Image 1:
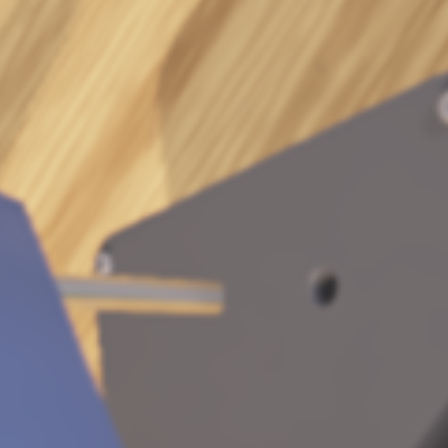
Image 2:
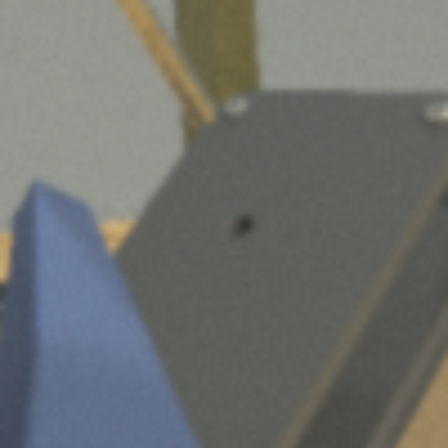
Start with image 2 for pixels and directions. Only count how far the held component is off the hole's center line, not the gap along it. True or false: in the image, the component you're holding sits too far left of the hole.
False
